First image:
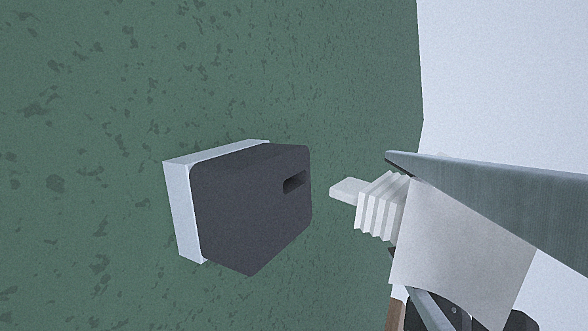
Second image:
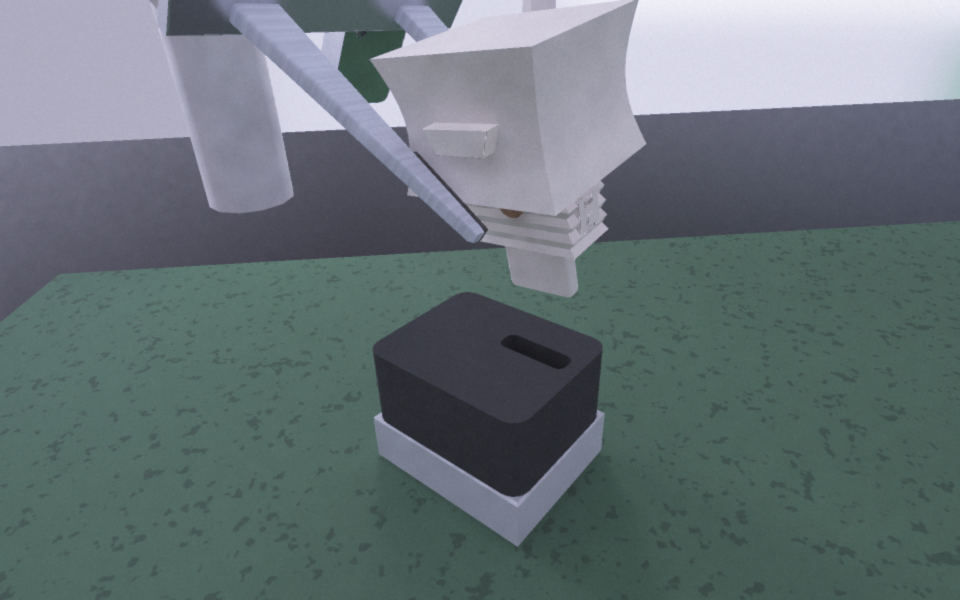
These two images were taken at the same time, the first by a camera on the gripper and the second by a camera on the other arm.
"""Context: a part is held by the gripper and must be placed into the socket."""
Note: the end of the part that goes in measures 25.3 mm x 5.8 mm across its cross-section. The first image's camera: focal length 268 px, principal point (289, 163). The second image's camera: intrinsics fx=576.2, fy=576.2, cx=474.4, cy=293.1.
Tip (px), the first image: (339, 185)
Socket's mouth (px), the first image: (295, 181)
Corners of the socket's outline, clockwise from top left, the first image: (282, 181), (306, 168), (306, 181), (283, 196)
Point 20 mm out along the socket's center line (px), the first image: (324, 185)
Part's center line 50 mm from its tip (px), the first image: (431, 216)
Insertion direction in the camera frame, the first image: [-0.84, -0.09, 0.53]
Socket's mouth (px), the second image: (535, 351)
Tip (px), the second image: (544, 286)
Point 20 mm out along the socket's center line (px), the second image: (536, 305)
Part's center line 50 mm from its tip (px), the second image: (522, 148)
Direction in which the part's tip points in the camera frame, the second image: [0.20, 0.84, 0.51]
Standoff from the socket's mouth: 2.85 cm
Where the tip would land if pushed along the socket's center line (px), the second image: (542, 353)
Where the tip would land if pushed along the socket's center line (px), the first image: (298, 179)
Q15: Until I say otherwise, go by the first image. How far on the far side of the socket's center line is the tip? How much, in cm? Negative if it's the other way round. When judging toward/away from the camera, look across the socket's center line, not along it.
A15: 0.30
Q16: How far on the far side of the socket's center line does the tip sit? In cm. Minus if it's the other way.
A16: 0.30
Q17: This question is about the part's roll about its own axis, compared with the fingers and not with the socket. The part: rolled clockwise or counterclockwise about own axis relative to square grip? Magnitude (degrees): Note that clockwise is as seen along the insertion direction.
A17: Clockwise, 1°
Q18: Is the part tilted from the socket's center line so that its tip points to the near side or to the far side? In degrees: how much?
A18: Far side, 3°
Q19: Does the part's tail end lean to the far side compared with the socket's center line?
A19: No
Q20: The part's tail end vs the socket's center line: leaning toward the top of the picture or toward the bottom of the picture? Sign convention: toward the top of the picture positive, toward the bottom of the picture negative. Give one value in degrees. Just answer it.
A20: -9
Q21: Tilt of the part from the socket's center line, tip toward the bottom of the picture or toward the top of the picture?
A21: Up
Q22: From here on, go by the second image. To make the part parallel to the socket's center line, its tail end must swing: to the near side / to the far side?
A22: Far side
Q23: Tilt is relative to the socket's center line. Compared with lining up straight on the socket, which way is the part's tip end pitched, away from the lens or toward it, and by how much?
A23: Away from the lens, 3°
